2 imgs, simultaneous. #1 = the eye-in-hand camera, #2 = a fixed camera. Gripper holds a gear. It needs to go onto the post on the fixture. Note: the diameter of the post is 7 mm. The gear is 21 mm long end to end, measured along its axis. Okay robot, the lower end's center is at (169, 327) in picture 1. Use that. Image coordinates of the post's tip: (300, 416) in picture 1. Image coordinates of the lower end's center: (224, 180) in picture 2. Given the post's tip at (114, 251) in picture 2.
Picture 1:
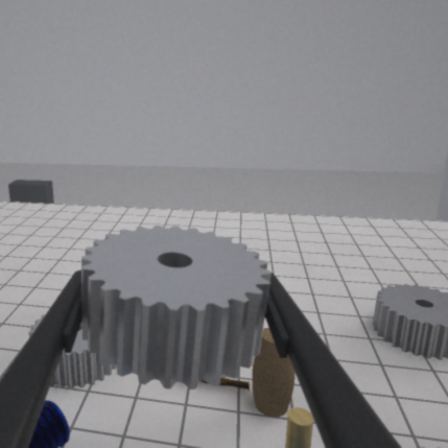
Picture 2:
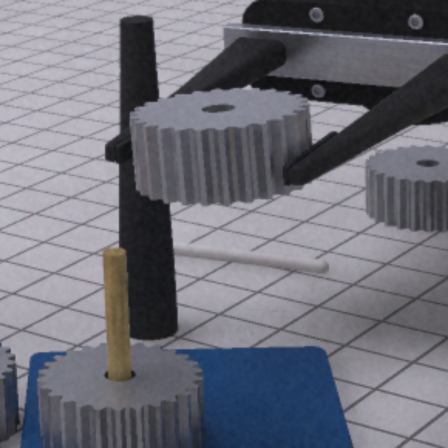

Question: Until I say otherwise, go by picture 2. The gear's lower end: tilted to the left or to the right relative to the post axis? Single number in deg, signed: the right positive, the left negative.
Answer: 3.0
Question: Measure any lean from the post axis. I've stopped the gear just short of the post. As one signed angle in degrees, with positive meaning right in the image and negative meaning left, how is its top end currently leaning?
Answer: -3.0°
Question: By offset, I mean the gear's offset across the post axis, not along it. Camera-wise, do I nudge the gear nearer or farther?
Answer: farther
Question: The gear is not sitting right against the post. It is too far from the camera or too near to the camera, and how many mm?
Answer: Too near to the camera, by 18.9 mm.
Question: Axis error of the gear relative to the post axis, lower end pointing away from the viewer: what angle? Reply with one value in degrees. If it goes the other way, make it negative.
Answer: -2.8
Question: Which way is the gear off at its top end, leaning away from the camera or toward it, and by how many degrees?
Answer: Away from the camera, 2.8°
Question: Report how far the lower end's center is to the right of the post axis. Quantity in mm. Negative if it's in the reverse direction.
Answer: 32.6
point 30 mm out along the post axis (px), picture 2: (109, 155)
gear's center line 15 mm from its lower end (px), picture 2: (220, 129)
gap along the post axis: 27.5 mm
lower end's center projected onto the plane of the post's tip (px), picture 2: (227, 272)
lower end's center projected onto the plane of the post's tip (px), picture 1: (170, 407)
